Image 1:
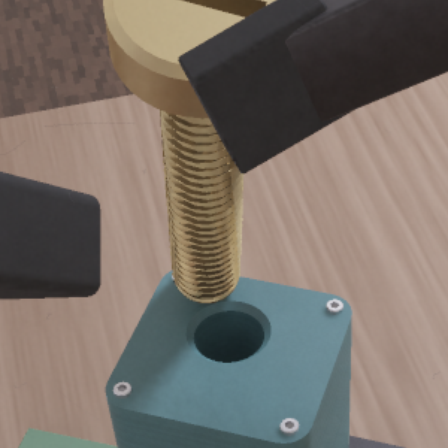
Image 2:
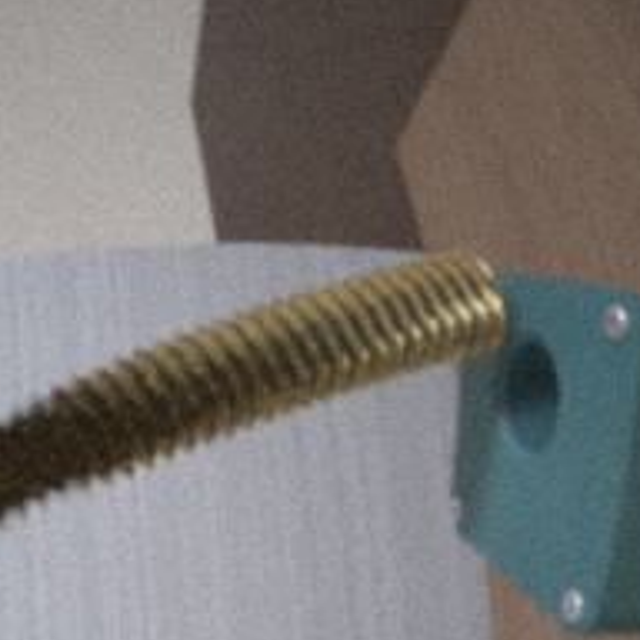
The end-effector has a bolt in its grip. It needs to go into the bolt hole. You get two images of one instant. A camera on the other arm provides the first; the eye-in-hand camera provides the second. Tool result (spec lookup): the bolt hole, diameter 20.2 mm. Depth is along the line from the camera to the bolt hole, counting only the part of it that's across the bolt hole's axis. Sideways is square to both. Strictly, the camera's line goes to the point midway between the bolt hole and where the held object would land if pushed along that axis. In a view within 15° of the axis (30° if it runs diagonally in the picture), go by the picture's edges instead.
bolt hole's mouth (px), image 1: [228, 331]
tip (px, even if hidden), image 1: [206, 274]
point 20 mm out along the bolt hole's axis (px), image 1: [224, 281]
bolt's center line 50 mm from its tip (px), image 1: [204, 186]
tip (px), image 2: [476, 299]
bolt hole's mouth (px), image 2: [523, 395]
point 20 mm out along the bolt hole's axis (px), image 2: [422, 387]
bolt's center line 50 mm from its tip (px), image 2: [235, 373]
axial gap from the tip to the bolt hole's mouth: 4 mm
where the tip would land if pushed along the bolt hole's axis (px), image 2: [496, 301]
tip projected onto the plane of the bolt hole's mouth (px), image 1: [207, 285]

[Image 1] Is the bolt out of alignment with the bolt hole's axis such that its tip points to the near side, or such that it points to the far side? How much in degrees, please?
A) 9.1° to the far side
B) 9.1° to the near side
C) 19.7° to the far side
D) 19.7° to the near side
C

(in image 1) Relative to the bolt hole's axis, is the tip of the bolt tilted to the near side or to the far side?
far side

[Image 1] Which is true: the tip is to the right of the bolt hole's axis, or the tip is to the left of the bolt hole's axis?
left

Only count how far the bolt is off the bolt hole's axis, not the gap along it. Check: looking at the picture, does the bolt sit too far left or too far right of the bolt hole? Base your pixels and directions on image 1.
Too far left

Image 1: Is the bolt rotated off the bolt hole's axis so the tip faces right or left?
left

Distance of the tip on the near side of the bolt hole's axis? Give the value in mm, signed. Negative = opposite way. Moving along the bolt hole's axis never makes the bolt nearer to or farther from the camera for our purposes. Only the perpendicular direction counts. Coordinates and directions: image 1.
-19
